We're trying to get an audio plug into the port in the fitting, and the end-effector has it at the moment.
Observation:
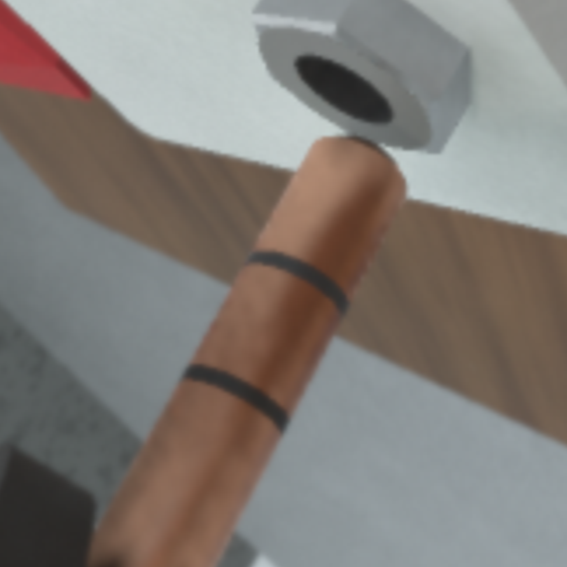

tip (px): (365, 157)
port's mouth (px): (344, 89)
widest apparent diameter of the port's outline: 114 px
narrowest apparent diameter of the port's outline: 41 px
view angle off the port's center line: 68.7°
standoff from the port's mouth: 2.1 mm
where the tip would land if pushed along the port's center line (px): (383, 129)
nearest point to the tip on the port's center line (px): (326, 118)
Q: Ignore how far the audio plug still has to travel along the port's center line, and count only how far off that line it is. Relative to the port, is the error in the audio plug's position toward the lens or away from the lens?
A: Away from the lens
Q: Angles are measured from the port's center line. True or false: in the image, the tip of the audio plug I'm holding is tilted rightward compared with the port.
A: False
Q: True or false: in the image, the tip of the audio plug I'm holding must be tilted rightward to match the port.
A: True
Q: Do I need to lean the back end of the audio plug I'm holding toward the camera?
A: No.
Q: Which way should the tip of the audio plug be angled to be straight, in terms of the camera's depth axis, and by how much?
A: Toward the camera, 8.0°
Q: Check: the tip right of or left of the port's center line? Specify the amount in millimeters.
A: right, 3.2 mm
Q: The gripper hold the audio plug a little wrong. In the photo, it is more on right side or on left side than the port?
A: Right side
